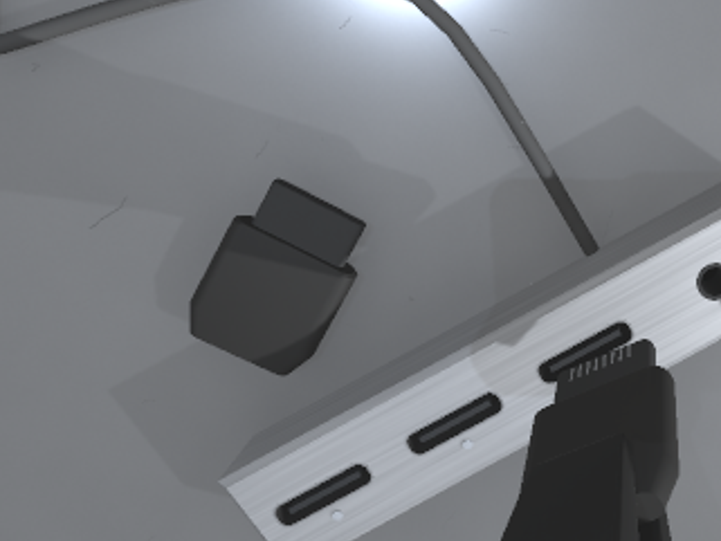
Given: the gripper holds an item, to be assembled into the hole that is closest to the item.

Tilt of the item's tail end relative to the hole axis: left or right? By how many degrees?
9 degrees left
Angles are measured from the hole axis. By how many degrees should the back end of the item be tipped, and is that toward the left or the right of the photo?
9°, toward the right.
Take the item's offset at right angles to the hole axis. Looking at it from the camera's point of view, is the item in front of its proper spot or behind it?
front
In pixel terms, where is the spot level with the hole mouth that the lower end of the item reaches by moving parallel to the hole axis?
(602, 343)
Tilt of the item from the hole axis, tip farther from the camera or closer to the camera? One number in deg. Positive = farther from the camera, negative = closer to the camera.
-14
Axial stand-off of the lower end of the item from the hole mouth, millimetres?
10.3 mm
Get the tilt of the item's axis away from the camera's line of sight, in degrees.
38
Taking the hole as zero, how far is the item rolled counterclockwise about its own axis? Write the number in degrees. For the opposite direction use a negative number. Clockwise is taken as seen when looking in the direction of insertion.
0
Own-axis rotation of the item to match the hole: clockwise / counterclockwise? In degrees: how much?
0 degrees
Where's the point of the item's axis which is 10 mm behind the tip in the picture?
(603, 398)
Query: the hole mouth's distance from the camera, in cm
15.3 cm
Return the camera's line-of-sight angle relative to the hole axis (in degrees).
22
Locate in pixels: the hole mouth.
(585, 352)
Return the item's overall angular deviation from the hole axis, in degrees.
17
